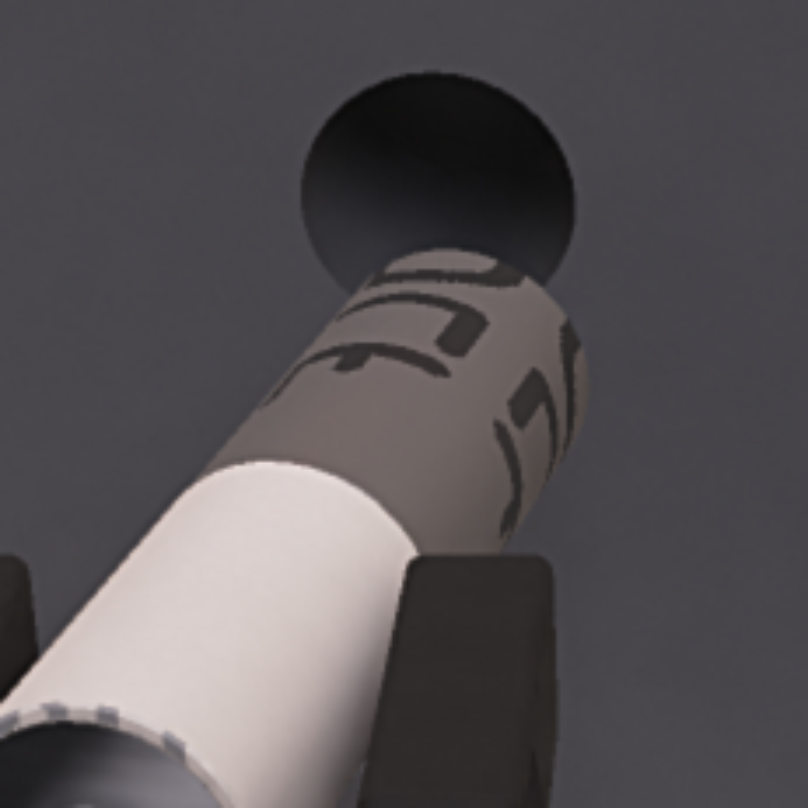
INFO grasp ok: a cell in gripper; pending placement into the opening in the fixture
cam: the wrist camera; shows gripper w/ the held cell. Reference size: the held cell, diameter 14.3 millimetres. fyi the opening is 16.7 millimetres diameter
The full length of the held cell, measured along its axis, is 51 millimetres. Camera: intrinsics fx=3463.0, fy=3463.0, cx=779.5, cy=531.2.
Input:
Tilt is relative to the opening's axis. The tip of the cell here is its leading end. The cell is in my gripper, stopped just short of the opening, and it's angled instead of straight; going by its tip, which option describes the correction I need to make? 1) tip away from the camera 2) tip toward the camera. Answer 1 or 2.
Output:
1

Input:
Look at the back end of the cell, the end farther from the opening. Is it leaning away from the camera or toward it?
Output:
Away

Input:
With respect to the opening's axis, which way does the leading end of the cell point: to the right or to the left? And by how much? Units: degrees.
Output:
Right, 13 degrees

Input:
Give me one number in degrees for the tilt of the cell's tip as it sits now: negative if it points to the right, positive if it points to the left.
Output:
-13°

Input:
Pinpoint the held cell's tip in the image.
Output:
(465, 368)

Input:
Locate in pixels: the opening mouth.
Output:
(438, 202)

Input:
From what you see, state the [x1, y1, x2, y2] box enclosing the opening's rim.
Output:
[300, 73, 575, 327]

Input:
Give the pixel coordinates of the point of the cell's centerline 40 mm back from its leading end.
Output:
(188, 735)

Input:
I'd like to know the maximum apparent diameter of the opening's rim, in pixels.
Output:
277 px

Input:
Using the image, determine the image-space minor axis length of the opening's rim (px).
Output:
253 px

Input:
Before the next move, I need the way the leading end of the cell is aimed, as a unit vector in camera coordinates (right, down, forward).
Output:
[0.23, -0.45, 0.86]

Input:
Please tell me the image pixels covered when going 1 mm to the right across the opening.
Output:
16.6

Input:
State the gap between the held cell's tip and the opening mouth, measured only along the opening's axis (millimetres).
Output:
23.3 mm

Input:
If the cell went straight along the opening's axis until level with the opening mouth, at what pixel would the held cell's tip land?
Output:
(496, 208)

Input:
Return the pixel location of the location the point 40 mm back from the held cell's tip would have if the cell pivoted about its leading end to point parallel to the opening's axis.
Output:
(392, 744)
